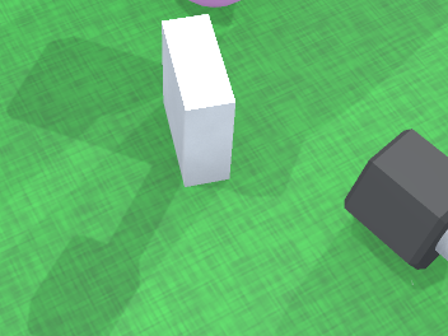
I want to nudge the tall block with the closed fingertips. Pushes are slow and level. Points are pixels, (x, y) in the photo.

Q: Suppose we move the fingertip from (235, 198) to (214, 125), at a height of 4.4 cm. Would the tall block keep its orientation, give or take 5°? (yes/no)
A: yes
